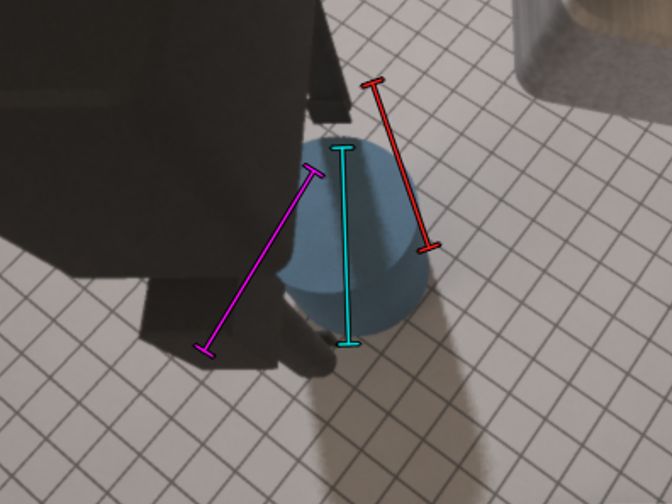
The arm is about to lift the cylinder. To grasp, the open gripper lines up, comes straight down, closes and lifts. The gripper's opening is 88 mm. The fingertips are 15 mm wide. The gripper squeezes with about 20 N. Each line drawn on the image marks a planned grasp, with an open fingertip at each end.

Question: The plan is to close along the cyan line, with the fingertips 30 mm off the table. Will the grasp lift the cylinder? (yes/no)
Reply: yes
